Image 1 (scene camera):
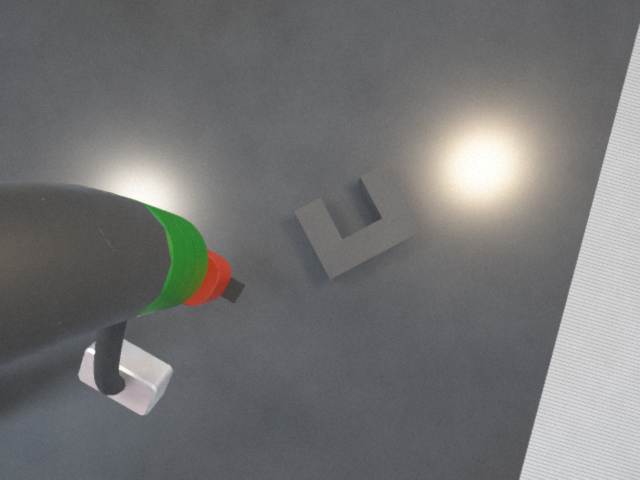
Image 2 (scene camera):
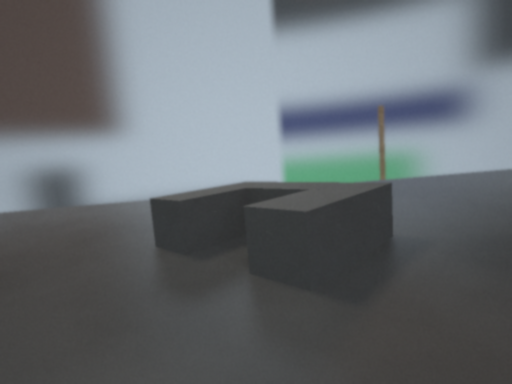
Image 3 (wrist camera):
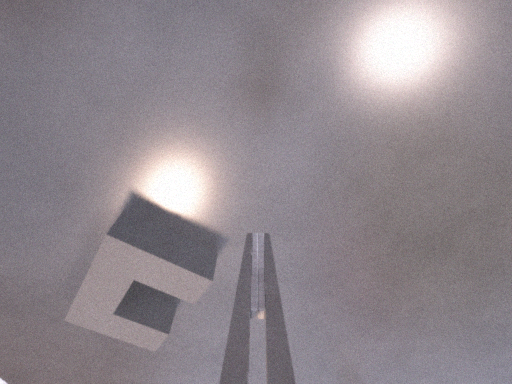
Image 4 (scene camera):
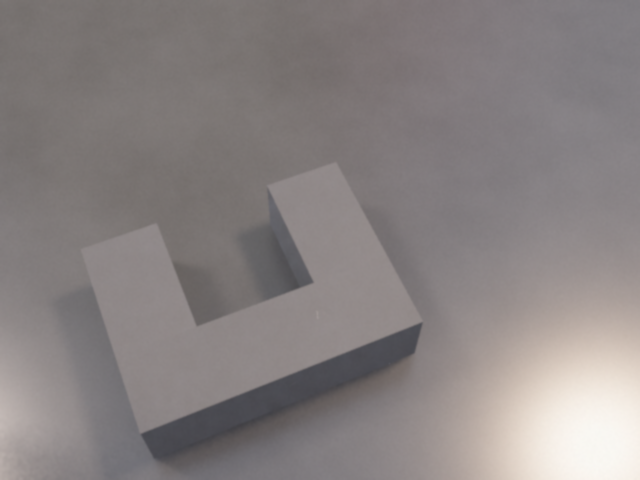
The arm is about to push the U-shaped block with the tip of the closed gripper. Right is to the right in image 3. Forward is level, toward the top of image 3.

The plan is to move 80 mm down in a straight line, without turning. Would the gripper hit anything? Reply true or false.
true
